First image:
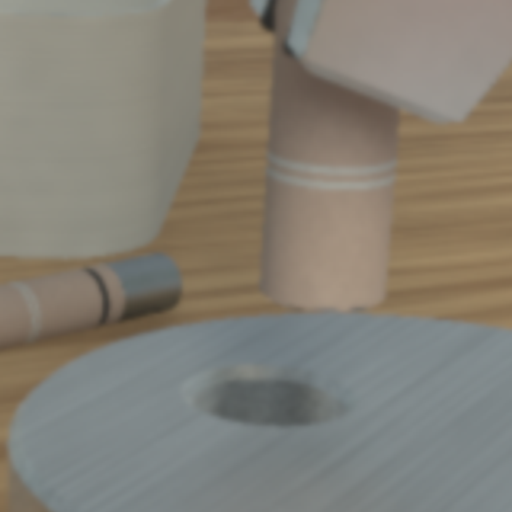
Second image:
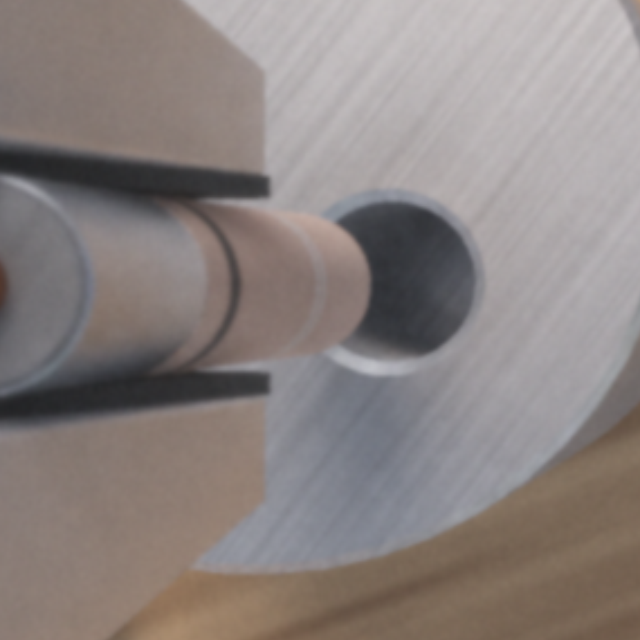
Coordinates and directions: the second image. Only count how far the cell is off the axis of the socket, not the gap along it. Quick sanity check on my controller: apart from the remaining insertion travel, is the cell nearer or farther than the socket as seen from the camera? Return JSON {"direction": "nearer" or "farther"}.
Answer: {"direction": "farther"}
